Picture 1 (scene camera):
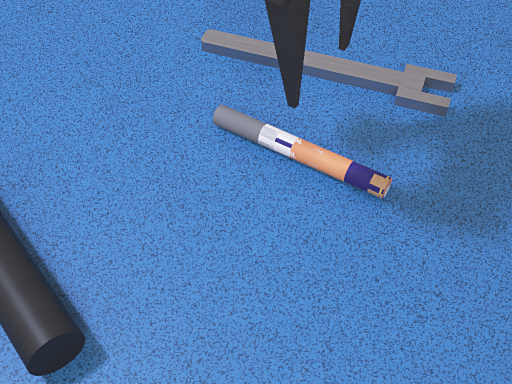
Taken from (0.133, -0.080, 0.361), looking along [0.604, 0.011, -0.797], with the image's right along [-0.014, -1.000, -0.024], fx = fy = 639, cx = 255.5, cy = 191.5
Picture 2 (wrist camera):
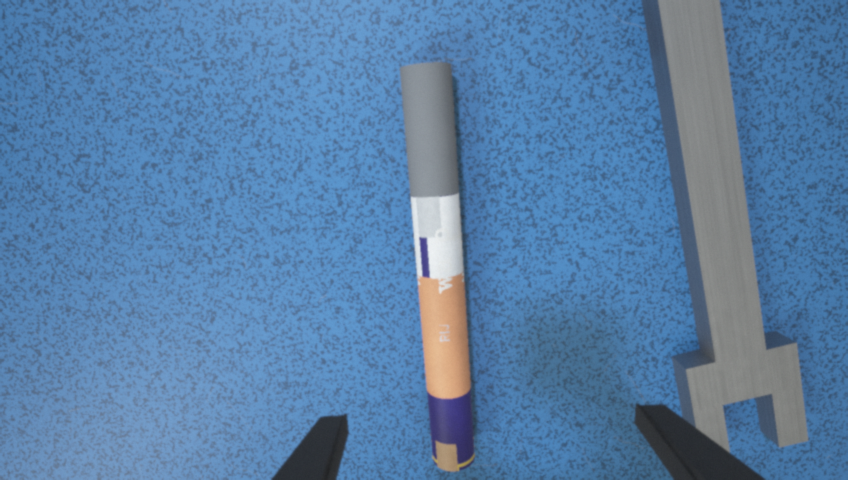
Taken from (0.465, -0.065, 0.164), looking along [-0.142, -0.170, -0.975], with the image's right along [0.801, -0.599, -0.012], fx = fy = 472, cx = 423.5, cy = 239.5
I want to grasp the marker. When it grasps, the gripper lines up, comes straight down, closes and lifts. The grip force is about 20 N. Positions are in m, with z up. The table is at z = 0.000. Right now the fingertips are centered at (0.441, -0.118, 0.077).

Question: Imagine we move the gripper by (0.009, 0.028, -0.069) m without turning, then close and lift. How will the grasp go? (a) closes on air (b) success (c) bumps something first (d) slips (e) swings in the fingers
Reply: b

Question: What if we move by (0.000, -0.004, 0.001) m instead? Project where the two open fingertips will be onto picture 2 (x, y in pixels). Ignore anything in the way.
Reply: (360, 437) and (647, 427)
